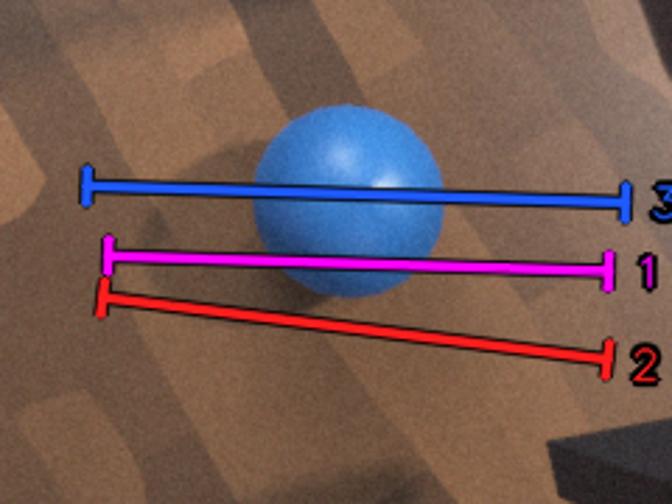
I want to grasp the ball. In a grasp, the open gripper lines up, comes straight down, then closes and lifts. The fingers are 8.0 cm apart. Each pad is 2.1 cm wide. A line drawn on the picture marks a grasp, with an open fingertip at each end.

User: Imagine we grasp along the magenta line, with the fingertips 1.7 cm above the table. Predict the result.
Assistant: It's held firmly, and lifts cleanly.
